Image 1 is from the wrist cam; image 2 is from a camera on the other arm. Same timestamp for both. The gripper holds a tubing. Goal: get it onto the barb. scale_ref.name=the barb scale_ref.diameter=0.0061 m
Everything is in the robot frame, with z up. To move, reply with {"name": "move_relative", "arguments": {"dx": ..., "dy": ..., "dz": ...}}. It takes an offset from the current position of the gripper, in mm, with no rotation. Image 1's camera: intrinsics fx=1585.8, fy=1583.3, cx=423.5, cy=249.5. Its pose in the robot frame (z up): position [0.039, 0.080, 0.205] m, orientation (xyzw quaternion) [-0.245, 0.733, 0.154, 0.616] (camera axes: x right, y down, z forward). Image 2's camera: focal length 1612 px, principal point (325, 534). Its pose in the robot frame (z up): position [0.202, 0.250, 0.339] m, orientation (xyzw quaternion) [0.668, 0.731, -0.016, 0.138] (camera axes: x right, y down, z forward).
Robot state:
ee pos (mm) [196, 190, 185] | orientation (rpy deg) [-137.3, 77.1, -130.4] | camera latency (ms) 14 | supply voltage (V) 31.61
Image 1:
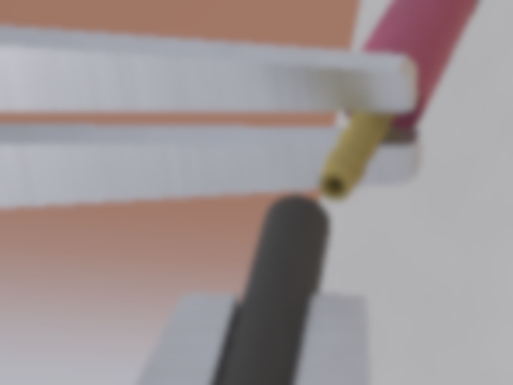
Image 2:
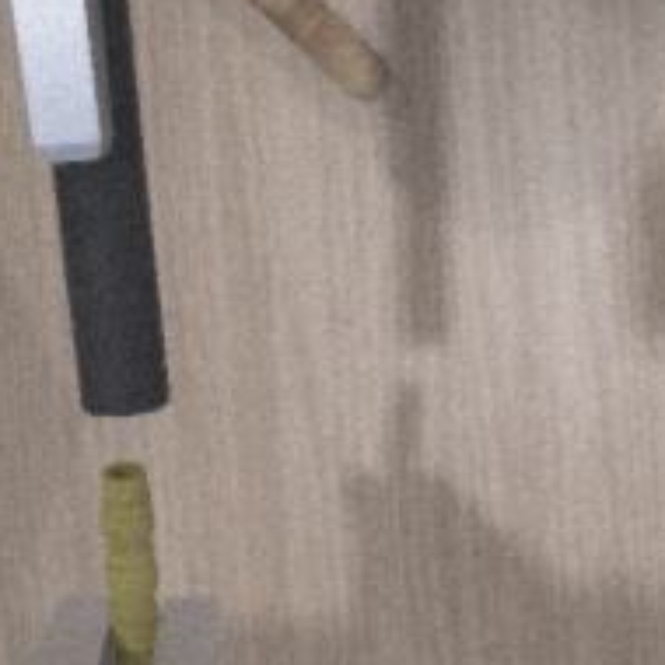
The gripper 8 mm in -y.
{"name": "move_relative", "arguments": {"dx": 0, "dy": -8, "dz": 0}}
